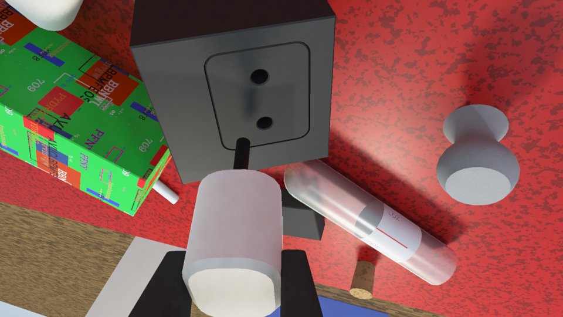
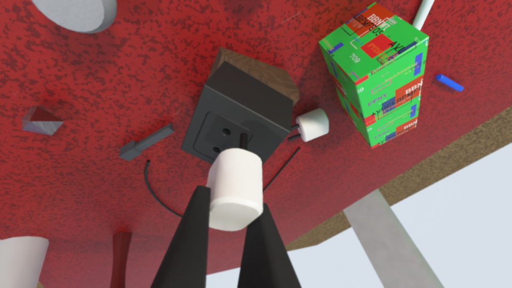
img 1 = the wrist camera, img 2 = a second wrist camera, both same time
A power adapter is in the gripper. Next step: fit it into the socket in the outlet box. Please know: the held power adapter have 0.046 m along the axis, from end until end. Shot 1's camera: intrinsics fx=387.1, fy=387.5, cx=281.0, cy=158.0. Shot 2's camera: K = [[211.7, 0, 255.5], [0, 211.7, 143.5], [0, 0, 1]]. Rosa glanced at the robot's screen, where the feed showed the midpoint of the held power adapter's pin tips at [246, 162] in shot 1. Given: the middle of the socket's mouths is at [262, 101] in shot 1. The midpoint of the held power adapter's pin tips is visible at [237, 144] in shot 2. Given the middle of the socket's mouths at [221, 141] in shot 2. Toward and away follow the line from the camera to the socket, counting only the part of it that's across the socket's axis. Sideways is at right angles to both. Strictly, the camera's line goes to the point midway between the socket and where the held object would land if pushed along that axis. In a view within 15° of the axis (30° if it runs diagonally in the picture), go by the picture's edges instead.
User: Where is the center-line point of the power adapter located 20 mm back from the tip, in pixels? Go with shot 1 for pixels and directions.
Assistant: [241, 211]
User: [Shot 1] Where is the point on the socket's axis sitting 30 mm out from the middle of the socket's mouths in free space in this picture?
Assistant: [281, 169]
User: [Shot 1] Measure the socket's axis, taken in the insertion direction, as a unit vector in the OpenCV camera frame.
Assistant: [-0.20, -0.72, 0.67]
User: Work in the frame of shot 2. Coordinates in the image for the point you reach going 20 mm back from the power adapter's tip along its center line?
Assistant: [234, 172]
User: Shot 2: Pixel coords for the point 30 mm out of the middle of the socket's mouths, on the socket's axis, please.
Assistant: [205, 174]
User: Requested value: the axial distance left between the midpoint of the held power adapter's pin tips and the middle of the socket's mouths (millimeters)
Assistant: 12
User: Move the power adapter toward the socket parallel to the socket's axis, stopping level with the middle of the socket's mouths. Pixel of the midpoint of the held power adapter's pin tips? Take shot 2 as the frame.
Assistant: [241, 133]
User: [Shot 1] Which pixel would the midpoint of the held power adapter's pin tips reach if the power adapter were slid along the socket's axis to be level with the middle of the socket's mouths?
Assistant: [241, 138]
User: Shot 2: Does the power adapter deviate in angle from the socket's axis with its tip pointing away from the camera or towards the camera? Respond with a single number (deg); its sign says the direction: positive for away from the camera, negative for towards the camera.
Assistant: -2
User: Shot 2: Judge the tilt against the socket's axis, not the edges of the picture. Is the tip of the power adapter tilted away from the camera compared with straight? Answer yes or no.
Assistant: no
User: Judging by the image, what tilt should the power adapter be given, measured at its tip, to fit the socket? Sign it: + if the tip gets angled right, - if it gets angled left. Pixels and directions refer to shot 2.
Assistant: 11°
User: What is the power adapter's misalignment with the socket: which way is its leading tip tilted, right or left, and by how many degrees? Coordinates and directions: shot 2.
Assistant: Left, 11 degrees
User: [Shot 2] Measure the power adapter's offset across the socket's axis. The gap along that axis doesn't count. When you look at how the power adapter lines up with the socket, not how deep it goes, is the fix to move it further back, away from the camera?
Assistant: Yes
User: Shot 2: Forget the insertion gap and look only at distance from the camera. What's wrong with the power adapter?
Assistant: Too close to the camera.
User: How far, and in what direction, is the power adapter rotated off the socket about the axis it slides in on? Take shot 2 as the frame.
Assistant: 2 degrees clockwise
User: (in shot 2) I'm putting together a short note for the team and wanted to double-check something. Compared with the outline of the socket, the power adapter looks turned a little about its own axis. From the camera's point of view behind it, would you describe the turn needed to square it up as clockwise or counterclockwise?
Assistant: Counterclockwise
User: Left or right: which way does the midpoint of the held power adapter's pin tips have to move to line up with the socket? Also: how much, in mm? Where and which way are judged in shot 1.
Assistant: 10 mm right
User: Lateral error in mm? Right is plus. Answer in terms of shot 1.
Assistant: -10 mm
